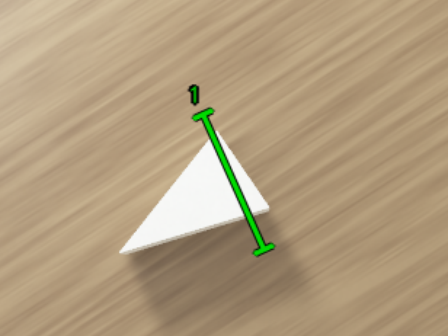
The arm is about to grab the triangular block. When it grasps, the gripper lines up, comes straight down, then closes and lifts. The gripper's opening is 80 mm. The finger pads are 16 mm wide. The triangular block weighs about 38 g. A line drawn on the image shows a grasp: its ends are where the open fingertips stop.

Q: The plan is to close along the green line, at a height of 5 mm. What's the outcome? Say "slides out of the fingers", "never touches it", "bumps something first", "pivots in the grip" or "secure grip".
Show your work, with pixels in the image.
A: Open fingertips: (203, 114) and (263, 249)
Way in: clear.
The fingers overlap it by 18 mm from their tips.
Width at the pads: 46 mm
Once gripped, the pads press on it about 5° from head-on.
Weight: about 38 g
Center of mass: (203, 198), 20 mm horizontally from the middle of where it's gripped
The pads can hold that.
Answer: secure grip
